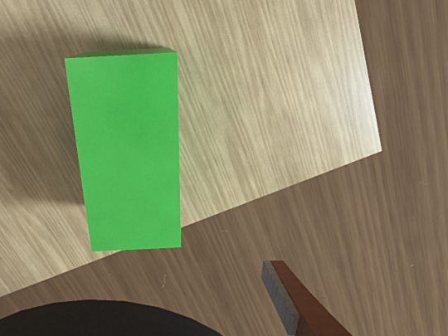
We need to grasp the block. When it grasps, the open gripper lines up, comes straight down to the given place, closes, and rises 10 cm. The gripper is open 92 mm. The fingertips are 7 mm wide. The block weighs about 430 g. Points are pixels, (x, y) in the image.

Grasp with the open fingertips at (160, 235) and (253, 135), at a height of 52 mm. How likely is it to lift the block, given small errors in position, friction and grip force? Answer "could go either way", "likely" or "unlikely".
unlikely
